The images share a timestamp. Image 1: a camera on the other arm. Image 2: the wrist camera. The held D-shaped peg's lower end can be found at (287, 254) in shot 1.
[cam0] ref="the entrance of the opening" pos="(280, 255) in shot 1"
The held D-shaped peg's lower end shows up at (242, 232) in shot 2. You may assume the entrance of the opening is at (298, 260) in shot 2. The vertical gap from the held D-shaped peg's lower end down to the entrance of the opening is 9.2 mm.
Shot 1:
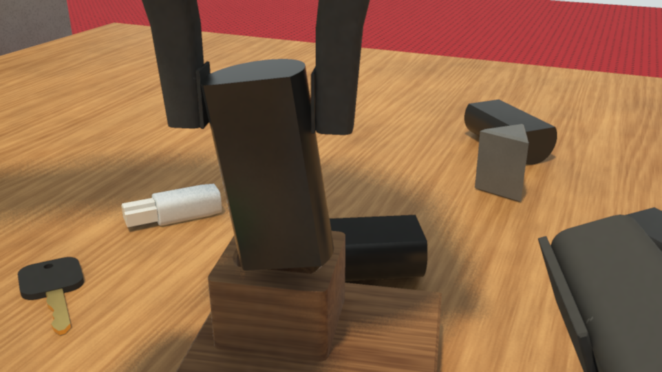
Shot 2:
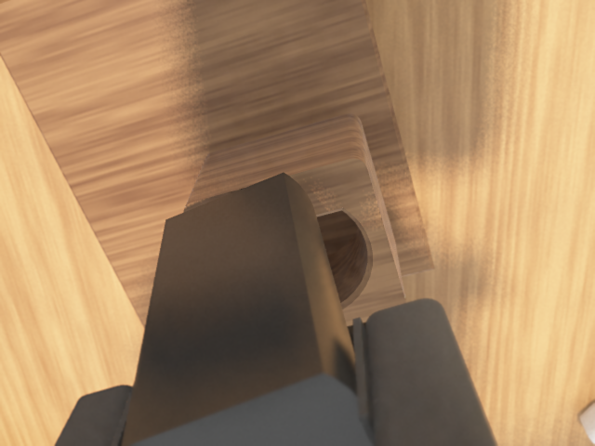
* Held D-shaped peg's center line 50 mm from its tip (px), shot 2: (249, 425)
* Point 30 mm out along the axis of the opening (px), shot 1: (277, 170)
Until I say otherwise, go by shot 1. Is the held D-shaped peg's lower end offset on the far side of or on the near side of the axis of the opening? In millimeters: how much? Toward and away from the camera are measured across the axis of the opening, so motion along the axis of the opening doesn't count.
Near side, 15.2 mm
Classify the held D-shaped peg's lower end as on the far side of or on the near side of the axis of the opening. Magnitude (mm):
Near side, 15.2 mm
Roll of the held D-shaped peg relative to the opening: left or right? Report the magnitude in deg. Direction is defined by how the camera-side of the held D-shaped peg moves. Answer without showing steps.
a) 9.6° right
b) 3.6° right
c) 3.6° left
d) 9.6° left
b
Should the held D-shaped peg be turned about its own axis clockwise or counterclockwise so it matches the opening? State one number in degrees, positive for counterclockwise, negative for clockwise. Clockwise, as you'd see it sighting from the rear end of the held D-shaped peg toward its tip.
-3.6
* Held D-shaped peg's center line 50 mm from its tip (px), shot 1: (256, 93)
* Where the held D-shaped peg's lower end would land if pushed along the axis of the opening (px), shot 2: (247, 209)
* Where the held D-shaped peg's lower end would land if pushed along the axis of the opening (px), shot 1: (288, 280)
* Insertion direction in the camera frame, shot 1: [0.00, 0.90, 0.43]
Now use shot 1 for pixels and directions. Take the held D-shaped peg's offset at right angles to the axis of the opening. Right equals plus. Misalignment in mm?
2.2 mm
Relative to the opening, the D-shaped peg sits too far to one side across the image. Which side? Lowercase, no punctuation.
right
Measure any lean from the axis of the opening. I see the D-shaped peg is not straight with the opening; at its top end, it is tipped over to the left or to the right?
It is tipped to the left.
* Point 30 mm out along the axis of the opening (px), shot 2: (291, 356)
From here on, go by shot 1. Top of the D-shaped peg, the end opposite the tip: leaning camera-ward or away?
Away
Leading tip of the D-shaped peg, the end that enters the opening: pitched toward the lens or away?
Toward the lens
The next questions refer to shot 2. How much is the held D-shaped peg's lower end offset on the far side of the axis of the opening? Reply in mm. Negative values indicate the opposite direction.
-10.0
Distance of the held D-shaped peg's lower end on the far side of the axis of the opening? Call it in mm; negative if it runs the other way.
-10.0
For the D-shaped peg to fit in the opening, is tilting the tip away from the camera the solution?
No
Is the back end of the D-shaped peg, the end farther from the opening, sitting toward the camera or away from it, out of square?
Toward the camera
